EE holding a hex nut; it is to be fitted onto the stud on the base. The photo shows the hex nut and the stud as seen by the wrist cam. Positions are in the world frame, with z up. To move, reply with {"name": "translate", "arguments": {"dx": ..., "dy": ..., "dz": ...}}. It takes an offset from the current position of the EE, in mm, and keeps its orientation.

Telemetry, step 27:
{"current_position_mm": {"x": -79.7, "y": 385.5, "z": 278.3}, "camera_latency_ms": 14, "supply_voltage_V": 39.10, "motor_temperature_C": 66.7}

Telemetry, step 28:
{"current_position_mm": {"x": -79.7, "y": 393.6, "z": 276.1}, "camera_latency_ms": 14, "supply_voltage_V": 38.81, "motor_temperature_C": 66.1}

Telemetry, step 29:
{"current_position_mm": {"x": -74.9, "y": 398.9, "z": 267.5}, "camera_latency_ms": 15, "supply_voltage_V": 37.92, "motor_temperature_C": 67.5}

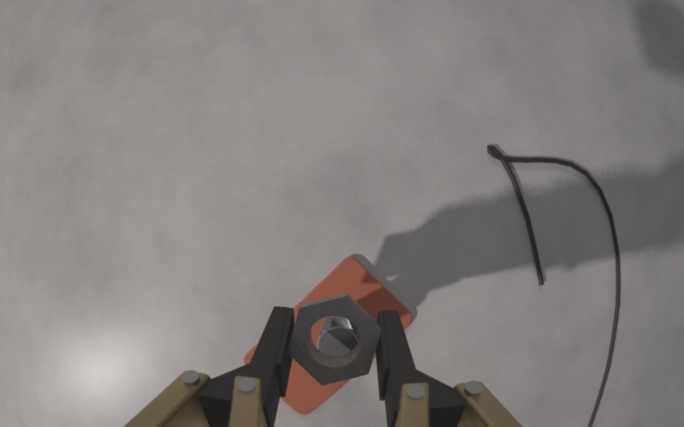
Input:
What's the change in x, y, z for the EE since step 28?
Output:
{"x": 4.8, "y": 5.3, "z": -8.6}

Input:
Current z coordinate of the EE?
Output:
267.5 mm

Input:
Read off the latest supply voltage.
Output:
37.92 V

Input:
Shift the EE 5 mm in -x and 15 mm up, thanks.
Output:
{"name": "translate", "arguments": {"dx": -5.0, "dy": 0.0, "dz": 15.0}}
